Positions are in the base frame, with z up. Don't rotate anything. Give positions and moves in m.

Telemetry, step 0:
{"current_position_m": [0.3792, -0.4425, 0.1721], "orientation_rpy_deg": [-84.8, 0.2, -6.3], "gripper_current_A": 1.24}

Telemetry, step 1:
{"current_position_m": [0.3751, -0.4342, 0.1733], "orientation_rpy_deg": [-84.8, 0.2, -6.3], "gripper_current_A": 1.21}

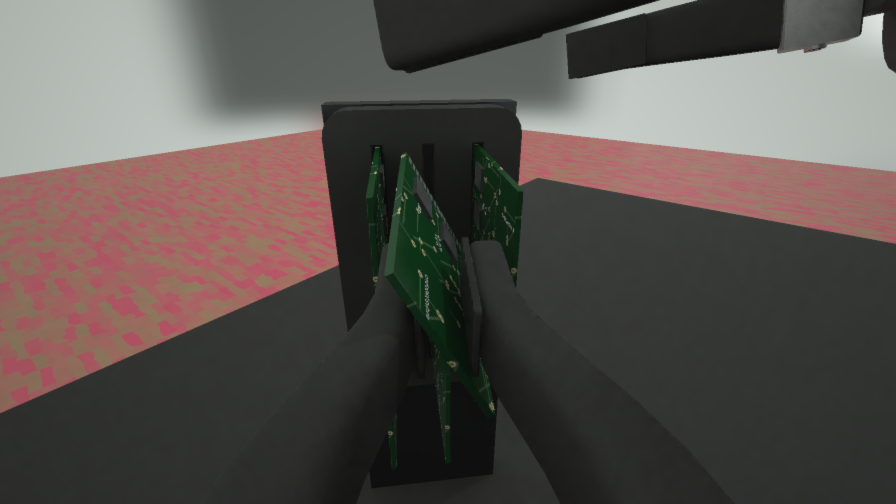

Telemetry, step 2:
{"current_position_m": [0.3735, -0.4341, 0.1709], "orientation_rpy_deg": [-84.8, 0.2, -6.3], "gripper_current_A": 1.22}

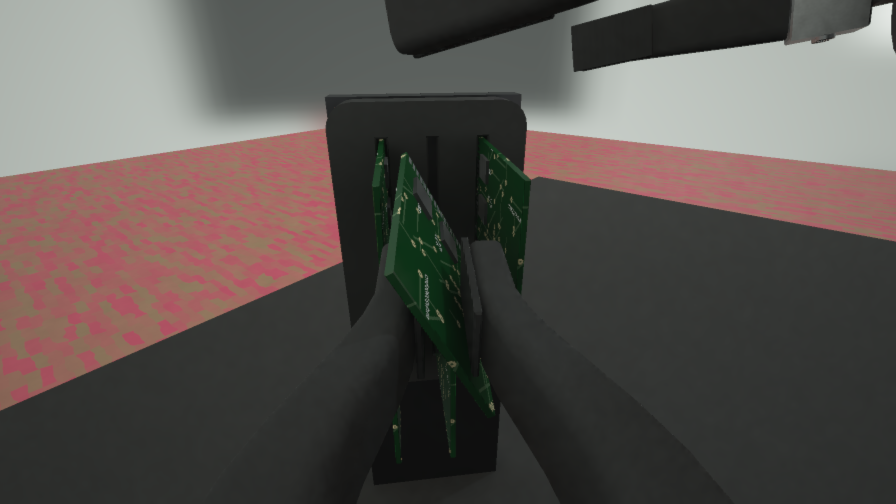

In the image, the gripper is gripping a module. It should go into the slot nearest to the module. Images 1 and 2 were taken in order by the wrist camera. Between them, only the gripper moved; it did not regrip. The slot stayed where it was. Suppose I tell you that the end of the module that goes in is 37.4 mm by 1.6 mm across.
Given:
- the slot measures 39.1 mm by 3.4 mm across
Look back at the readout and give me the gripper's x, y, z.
[0.3735, -0.4341, 0.1709]
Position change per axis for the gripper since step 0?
[-0.0057, 0.0084, -0.0012]
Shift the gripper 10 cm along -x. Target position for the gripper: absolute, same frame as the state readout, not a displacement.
[0.2735, -0.4341, 0.1709]
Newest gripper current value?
1.22 A
